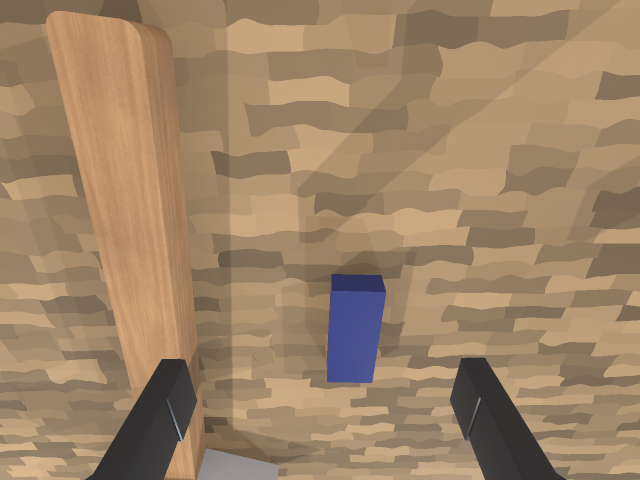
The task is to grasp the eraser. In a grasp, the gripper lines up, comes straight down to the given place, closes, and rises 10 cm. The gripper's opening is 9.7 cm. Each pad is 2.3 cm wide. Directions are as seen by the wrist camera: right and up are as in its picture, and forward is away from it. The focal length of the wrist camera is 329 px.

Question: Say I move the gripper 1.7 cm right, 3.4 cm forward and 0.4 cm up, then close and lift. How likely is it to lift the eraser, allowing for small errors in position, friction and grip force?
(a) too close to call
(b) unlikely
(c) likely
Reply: a

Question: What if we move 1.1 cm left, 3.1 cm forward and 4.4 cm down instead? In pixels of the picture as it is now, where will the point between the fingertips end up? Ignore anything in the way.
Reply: (297, 446)

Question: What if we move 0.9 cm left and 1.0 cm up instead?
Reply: (299, 352)

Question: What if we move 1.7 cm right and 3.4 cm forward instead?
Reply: (358, 349)

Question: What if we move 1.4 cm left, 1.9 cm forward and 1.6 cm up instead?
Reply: (290, 322)
